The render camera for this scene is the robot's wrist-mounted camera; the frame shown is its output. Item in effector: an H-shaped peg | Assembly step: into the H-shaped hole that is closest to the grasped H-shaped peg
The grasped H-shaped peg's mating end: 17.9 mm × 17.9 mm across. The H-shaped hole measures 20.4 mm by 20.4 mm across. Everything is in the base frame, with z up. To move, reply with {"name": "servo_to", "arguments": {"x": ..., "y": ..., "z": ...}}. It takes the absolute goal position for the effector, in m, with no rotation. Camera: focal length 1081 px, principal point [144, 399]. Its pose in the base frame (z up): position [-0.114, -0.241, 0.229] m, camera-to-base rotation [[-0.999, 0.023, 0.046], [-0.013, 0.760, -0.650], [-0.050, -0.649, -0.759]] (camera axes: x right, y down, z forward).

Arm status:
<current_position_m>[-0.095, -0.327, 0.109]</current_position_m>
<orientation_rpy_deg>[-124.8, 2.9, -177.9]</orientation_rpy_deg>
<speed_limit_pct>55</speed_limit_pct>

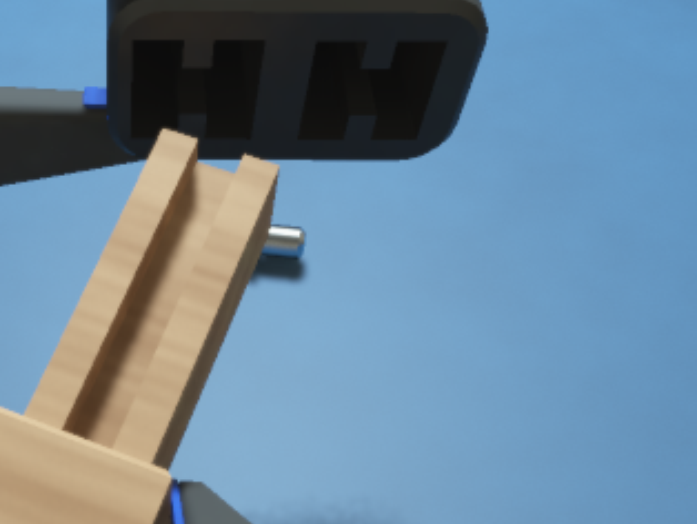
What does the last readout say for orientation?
[-124.8, 2.9, -177.9]

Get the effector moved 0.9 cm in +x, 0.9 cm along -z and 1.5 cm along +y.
{"name": "servo_to", "arguments": {"x": -0.086, "y": -0.312, "z": 0.100}}
